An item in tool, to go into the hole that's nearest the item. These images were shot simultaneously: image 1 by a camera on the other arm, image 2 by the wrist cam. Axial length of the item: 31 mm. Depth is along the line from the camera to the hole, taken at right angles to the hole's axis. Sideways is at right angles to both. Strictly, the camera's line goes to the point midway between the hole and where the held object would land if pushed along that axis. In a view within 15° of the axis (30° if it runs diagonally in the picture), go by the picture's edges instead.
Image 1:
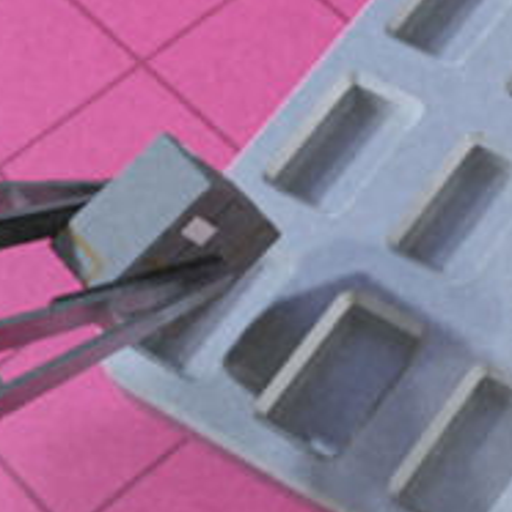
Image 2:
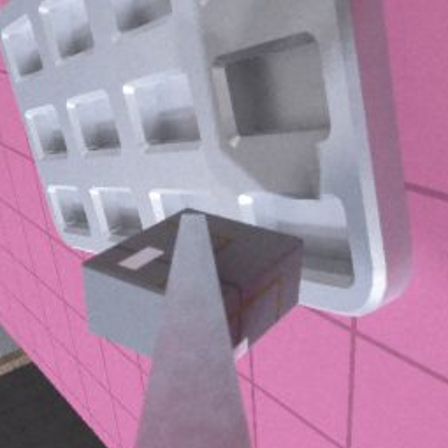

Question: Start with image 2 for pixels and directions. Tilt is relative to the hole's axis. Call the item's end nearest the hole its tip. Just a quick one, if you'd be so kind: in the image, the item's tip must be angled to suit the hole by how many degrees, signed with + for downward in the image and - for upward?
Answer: +7.5°

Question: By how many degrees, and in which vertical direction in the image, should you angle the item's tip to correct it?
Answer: 7.5° down

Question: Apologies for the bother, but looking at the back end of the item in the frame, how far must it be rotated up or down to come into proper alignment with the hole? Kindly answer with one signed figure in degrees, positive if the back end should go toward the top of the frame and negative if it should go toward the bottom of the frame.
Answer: +7.5°

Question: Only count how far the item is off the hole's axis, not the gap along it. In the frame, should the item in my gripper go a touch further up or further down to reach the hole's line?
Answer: down

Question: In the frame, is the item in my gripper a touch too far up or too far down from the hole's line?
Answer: up

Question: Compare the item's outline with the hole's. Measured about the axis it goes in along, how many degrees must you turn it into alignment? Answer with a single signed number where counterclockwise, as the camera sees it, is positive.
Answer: +16.9 degrees

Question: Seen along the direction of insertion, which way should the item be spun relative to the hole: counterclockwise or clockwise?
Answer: It should be spun counterclockwise.

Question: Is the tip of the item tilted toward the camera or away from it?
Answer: away

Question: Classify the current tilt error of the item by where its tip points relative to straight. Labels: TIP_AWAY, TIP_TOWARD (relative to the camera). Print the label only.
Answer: TIP_AWAY
